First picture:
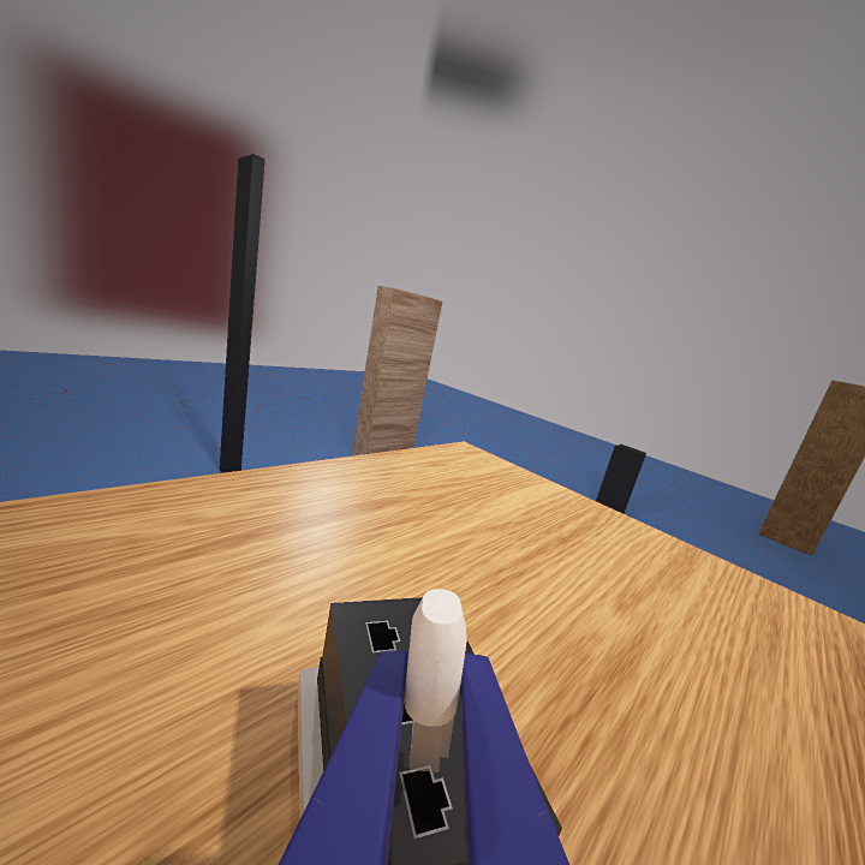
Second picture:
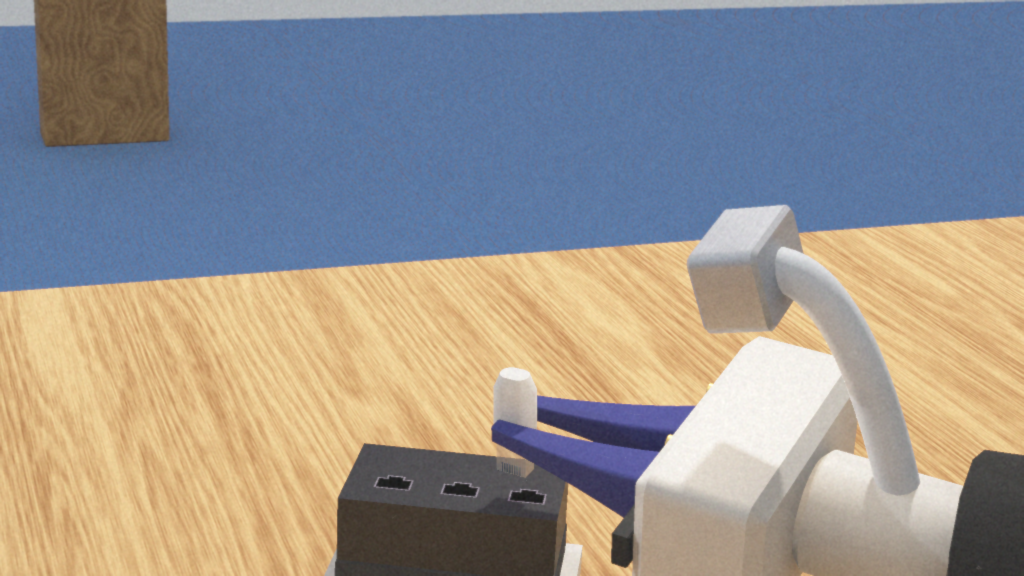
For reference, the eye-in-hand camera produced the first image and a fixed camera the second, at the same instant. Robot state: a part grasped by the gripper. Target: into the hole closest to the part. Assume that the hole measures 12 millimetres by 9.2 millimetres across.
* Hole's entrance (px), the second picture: [527, 497]
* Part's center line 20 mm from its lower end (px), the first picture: [433, 677]
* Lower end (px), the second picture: [515, 469]
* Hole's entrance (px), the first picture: [423, 799]
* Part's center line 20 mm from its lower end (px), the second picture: [515, 421]
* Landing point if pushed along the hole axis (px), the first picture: [416, 777]
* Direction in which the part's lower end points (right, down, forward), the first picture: [-0.10, 0.96, 0.27]
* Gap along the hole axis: 0.0106 m
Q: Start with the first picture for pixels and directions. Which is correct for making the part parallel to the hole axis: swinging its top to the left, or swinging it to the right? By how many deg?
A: 5.9 degrees right
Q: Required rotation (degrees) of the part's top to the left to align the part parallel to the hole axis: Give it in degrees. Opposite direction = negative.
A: -5.9
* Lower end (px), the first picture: [424, 745]
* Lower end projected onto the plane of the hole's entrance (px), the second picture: [514, 496]
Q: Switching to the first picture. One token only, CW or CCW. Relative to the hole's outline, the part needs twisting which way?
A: CCW
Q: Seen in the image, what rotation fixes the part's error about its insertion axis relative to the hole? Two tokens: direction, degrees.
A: anticlockwise 20.7
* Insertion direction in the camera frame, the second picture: [-0.05, 0.94, 0.35]
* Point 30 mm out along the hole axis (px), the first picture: [450, 701]
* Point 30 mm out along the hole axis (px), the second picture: [531, 421]
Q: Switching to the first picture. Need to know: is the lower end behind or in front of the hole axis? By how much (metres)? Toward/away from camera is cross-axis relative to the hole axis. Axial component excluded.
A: 0.0038 m behind
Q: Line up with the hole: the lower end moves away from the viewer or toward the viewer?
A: Toward
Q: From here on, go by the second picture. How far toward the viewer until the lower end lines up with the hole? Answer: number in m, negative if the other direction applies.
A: +0.0002
